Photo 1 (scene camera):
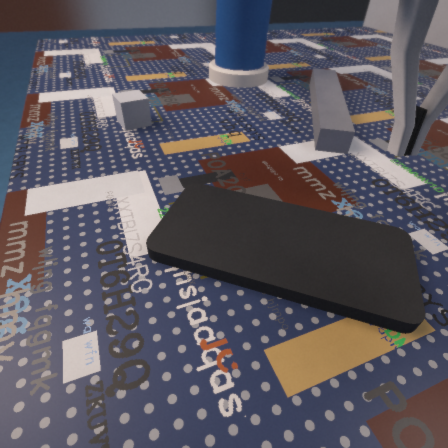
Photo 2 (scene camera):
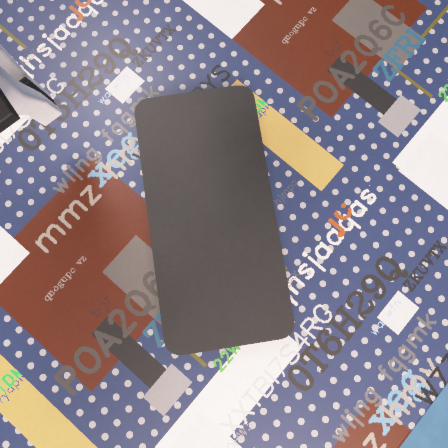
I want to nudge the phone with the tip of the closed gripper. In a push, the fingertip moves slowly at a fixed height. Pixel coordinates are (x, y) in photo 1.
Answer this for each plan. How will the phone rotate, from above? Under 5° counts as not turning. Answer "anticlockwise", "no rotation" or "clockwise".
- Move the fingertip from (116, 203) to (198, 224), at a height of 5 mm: no rotation
